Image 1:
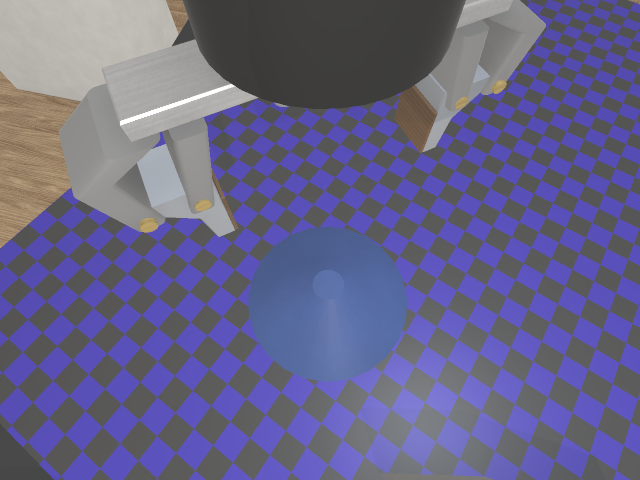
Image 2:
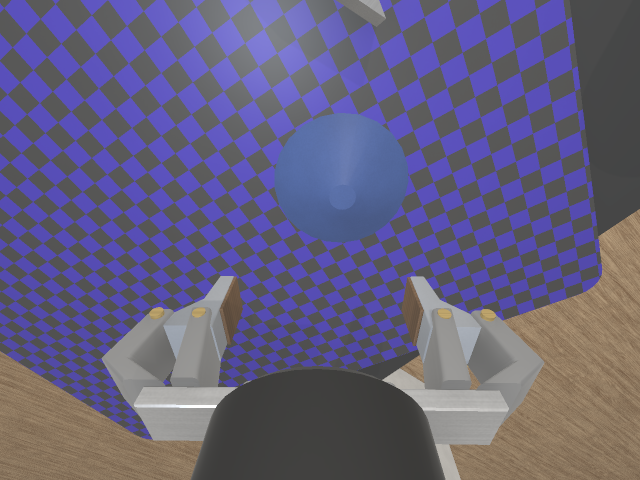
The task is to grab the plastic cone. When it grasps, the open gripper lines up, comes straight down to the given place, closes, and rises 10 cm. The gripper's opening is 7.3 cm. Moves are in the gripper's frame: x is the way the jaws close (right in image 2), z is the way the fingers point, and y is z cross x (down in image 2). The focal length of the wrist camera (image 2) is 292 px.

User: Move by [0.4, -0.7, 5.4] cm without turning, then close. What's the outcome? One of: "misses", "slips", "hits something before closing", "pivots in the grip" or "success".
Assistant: slips
